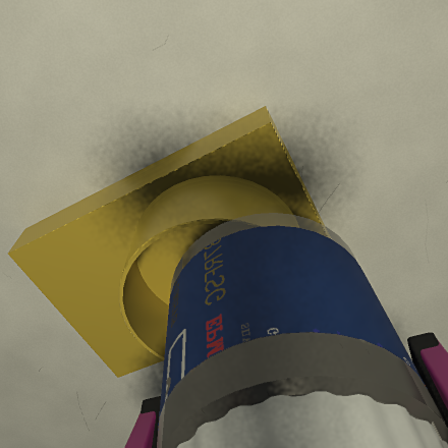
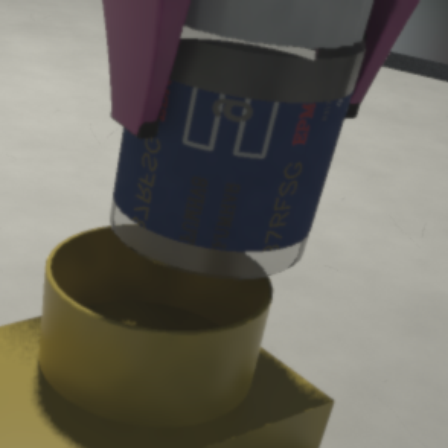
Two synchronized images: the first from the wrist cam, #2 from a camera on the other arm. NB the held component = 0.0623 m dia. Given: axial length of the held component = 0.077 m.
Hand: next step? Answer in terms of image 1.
Swing the held component's rear end 2° left, pivoting on its leading end. Shift the held component 16.5 mm left and 10.8 mm to the far side. Then guide it straight in.
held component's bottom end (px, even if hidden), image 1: (264, 292)
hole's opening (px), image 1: (217, 304)
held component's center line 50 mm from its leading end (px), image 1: (291, 427)
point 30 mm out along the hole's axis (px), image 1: (216, 371)
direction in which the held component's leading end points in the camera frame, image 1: [0.00, -0.46, 0.89]
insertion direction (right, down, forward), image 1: [0.04, -0.48, 0.88]
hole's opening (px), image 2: (158, 273)
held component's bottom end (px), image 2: (204, 236)
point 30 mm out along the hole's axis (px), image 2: (173, 181)
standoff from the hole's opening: 7.3 mm
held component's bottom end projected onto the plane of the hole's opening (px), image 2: (200, 257)
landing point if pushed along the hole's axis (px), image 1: (262, 278)
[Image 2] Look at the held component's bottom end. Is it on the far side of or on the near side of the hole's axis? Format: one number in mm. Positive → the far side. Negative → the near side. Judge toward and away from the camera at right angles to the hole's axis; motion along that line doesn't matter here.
+15.5
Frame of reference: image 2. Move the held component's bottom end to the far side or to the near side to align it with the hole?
near side
